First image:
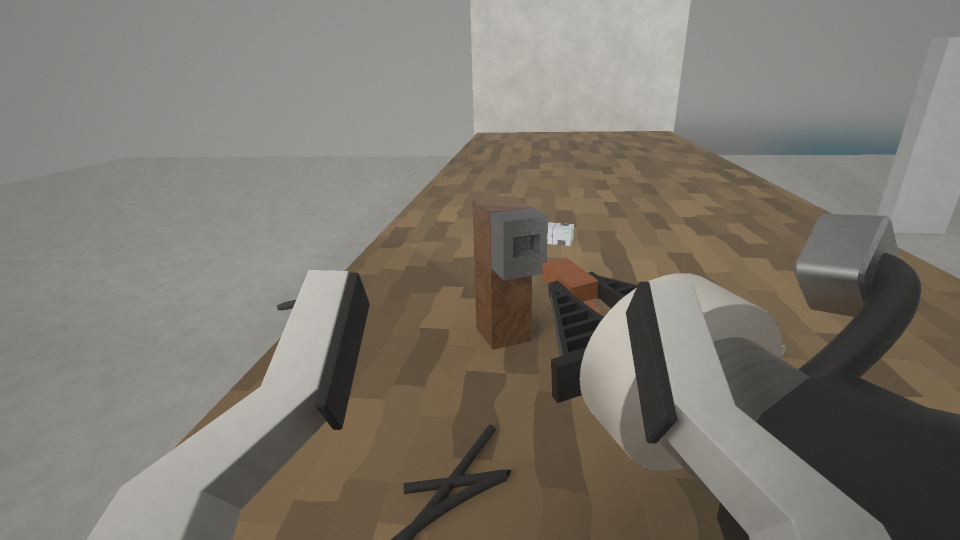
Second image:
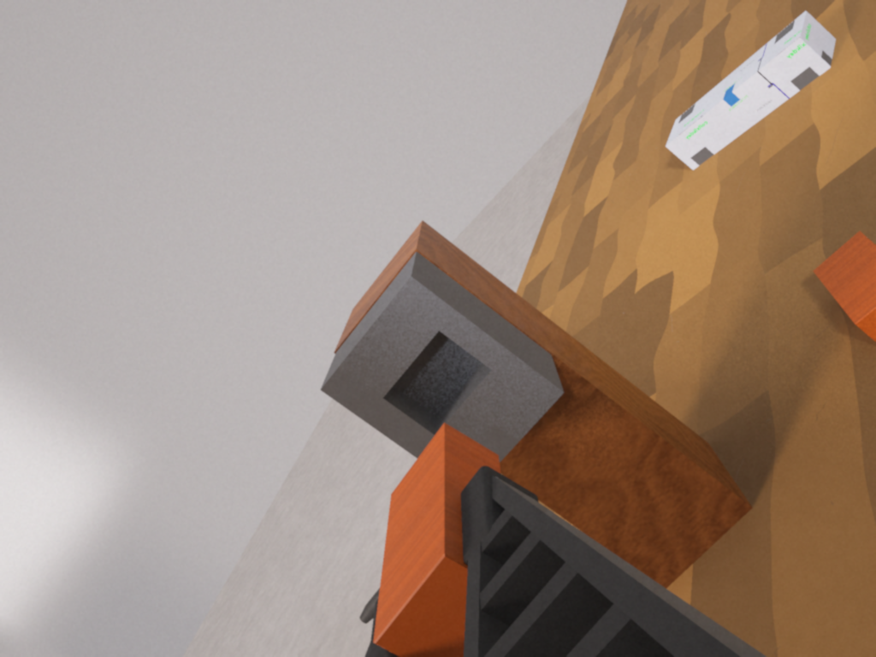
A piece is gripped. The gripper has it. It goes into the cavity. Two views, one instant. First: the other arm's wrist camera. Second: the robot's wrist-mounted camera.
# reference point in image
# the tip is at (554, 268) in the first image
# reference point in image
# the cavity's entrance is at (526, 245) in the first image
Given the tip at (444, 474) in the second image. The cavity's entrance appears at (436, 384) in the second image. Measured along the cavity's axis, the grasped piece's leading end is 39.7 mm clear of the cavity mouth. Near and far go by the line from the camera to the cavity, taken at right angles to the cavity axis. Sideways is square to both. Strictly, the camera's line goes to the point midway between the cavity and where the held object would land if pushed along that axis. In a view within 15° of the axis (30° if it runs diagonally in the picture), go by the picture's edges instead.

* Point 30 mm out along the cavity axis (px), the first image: (546, 260)
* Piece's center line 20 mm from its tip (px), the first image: (569, 280)
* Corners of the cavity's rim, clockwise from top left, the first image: (513, 237), (540, 233), (539, 253), (513, 257)
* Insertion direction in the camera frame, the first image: [-0.34, -0.36, 0.87]
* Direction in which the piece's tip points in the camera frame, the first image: [-0.34, -0.38, 0.86]
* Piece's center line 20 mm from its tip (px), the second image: (444, 541)
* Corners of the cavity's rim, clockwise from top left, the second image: (439, 330), (491, 370), (434, 435), (382, 398)
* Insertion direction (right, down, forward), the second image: [0.02, -0.32, 0.95]
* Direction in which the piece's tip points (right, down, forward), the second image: [0.01, -0.34, 0.94]
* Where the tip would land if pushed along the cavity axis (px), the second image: (446, 386)
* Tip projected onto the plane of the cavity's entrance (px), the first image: (527, 248)
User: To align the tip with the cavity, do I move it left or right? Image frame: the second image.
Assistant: Left
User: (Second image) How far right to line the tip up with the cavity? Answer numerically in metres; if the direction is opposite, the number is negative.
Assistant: -0.0022
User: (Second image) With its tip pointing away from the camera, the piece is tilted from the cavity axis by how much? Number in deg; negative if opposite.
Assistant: -1
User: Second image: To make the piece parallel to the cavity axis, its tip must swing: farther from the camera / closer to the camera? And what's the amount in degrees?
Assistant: 1° farther
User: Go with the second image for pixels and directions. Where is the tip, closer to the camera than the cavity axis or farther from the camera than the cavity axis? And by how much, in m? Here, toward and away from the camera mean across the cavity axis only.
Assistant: 0.0005 m farther
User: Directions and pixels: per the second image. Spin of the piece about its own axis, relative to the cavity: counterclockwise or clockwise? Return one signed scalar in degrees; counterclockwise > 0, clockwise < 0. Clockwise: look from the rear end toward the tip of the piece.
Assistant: +5
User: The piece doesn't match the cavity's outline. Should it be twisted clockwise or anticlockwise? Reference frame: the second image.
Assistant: clockwise
